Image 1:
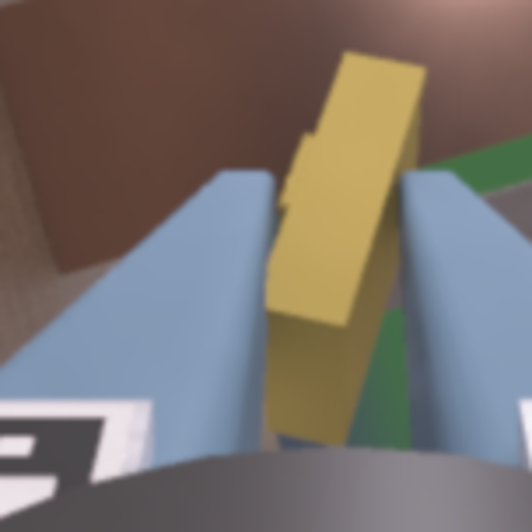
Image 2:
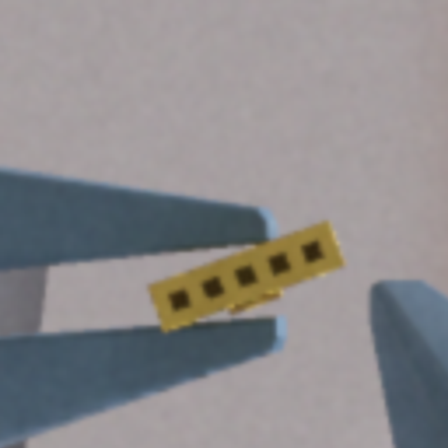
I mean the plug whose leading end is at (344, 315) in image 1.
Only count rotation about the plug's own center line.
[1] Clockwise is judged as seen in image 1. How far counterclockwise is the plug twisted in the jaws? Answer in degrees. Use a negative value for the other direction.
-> -15

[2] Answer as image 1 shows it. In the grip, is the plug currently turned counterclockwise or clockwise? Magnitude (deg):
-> Clockwise, 15°

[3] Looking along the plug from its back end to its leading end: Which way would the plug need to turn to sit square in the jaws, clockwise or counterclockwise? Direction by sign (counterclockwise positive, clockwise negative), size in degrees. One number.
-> 15
